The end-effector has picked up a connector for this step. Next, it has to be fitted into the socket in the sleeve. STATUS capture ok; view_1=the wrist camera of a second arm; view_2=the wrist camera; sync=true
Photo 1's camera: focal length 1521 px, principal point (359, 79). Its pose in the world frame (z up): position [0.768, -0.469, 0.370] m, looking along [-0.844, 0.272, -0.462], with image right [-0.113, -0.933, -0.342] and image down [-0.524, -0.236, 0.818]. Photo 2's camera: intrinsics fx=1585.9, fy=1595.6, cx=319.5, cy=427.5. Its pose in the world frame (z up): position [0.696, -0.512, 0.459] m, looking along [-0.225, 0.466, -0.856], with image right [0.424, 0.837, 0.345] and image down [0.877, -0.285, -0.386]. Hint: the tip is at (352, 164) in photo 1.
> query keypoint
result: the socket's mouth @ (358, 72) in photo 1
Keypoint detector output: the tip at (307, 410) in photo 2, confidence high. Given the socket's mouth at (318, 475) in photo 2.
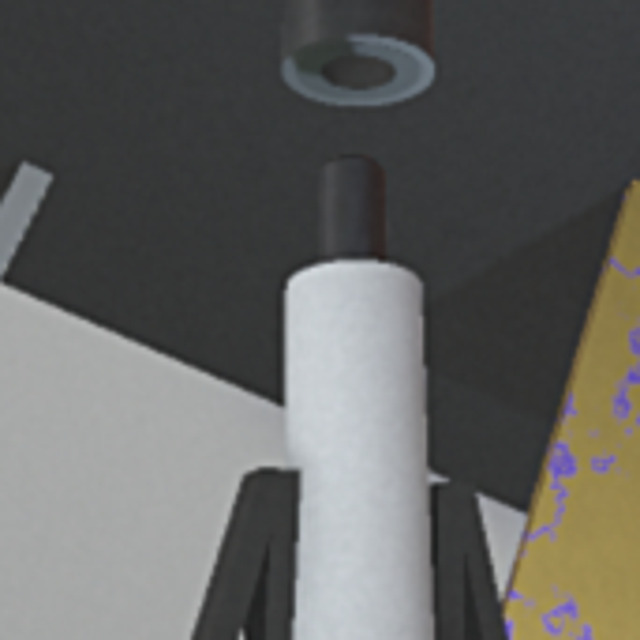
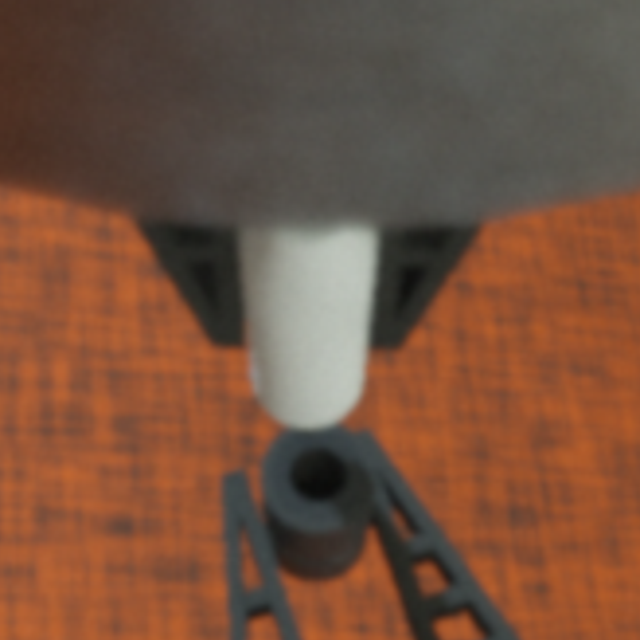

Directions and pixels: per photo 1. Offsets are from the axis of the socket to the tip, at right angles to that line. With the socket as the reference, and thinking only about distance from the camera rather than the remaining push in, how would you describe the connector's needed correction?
Closer to the camera
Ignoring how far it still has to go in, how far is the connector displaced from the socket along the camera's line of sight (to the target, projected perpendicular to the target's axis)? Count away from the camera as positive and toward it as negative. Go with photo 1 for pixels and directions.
+5.3 mm
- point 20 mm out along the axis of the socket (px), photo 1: (357, 304)
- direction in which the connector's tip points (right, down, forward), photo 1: [-0.02, -0.87, 0.49]
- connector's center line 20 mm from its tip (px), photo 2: (307, 343)
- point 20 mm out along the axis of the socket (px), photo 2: (320, 409)
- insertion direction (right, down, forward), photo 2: [-0.01, 0.34, 0.94]
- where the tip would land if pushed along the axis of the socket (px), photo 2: (307, 429)
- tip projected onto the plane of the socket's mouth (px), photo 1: (352, 100)
